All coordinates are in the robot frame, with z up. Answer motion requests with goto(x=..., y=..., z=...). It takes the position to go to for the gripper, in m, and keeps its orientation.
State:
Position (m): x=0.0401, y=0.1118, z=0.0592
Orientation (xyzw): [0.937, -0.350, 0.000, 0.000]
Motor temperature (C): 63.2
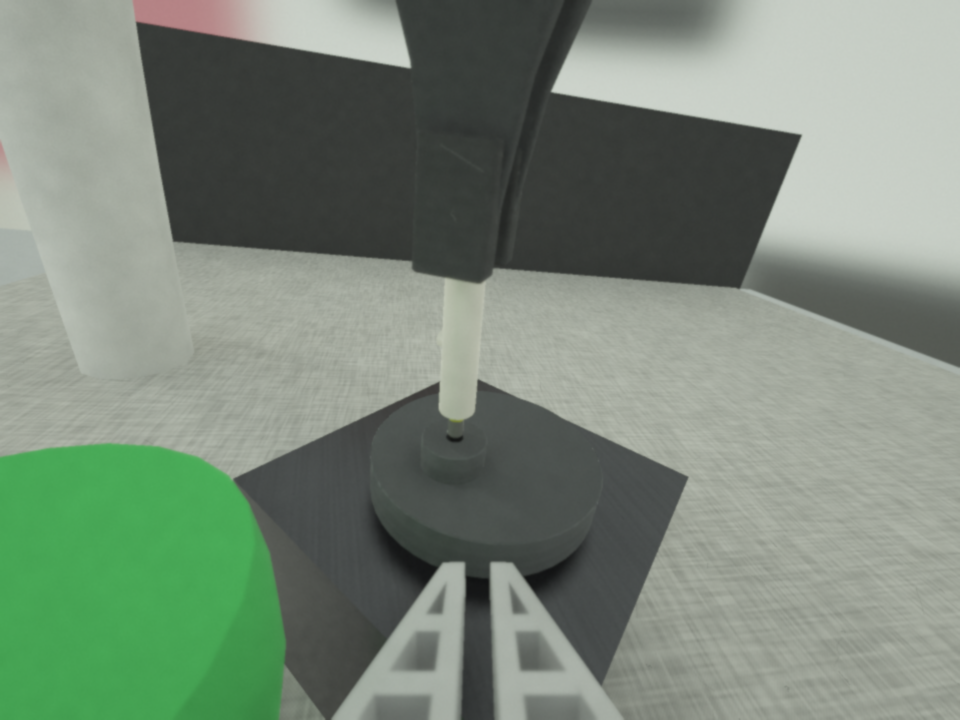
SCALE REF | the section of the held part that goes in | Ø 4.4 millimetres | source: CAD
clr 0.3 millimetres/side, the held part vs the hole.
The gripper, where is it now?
x=0.0401, y=0.1118, z=0.0592

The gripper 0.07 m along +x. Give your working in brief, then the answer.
Now at x=0.0401, y=0.1118, z=0.0592
Move by x=0.0700, y=0.0000, z=0.0000
x: 0.0401 + 0.0700 = 0.1101
y: 0.1118 + 0.0000 = 0.1118
z: 0.0592 + 0.0000 = 0.0592
Answer: goto(x=0.1101, y=0.1118, z=0.0592)
